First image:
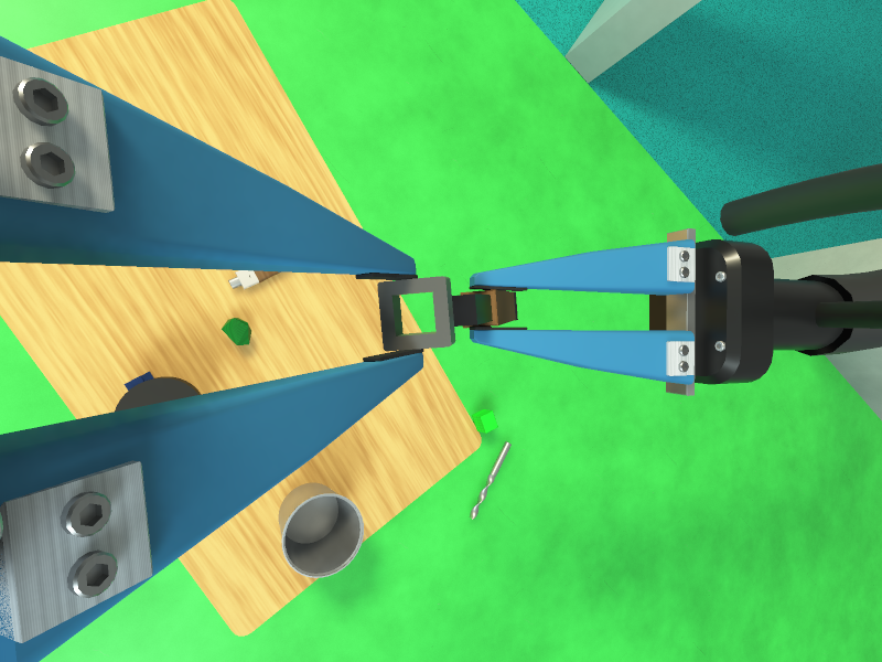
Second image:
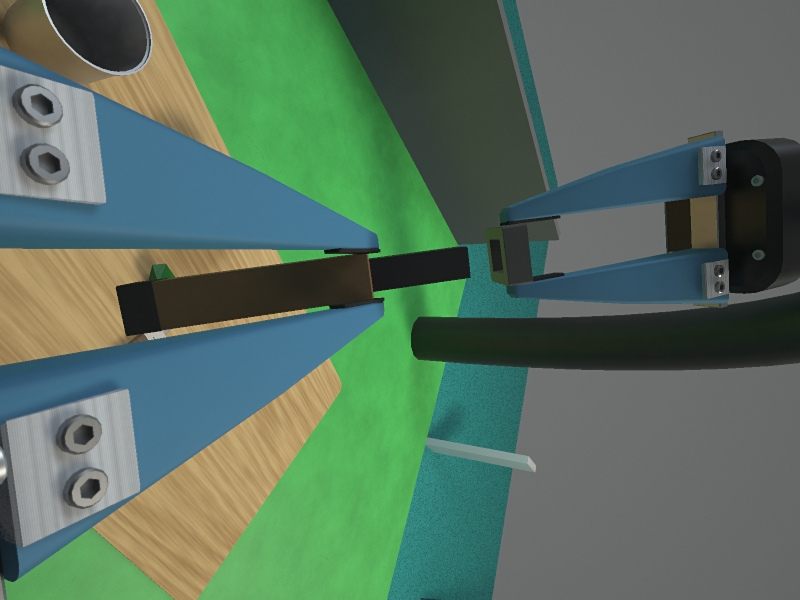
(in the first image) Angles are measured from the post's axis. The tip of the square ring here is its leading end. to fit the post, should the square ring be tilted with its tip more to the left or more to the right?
right

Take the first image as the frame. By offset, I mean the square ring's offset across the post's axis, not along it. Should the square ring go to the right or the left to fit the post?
It should go to the right.

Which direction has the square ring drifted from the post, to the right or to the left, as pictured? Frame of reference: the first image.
It has drifted to the left.
